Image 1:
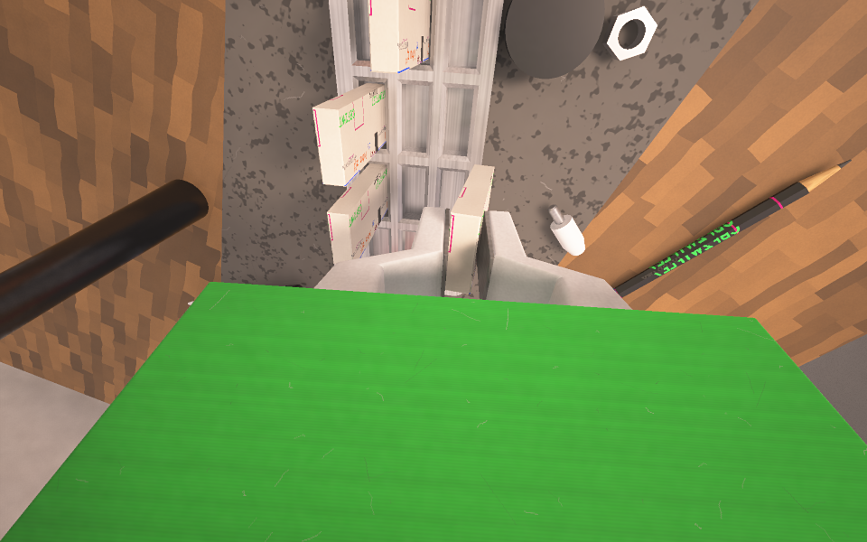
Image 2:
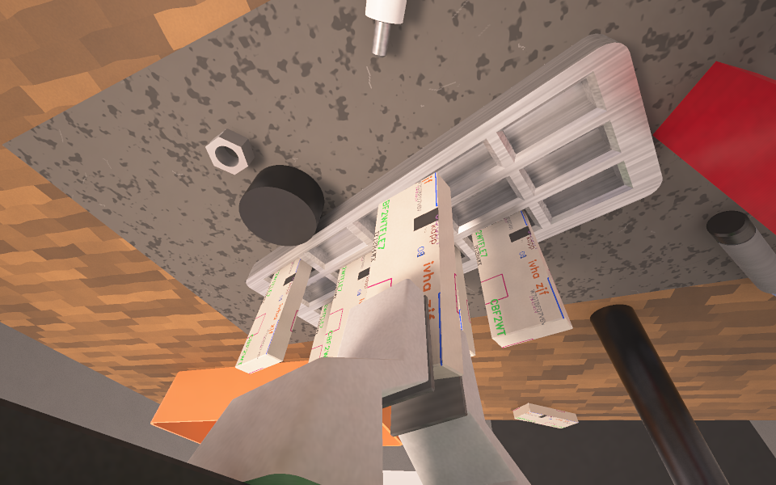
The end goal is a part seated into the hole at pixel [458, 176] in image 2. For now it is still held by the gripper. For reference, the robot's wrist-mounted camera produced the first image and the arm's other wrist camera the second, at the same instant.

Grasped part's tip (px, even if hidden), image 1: (480, 194)
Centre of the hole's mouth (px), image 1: (450, 200)
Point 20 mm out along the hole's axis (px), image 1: (446, 216)
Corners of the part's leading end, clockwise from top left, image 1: (475, 165), (493, 167), (485, 221), (468, 219)
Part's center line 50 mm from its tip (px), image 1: (466, 236)
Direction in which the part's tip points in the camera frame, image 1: [0.21, -0.48, 0.85]
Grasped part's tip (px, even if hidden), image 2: (413, 195)
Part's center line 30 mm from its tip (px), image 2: (410, 260)
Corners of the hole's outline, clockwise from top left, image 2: (420, 184), (483, 145), (498, 167), (436, 202)
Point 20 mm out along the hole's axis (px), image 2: (463, 204)
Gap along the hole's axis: 19.9 mm
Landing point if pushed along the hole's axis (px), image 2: (413, 168)
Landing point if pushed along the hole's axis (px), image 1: (481, 179)

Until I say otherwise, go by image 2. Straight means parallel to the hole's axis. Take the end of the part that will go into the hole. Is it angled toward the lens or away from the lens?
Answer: Toward the lens

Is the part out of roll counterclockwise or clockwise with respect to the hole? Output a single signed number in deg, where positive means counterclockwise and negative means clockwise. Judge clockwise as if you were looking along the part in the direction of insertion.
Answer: 0

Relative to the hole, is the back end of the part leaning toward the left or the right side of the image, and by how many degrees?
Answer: Toward the left side, 2 degrees

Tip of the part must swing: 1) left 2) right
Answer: 1

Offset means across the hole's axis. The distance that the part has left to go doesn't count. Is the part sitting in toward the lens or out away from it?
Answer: in

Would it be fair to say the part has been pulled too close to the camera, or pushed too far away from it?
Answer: pulled

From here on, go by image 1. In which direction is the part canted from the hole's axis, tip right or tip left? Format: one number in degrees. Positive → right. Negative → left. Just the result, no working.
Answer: 5

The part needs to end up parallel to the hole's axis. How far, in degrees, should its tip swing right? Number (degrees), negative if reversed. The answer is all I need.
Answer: -5

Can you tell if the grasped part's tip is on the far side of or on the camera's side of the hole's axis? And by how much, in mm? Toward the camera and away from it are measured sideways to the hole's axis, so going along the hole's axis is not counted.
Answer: Camera's side, 13.4 mm
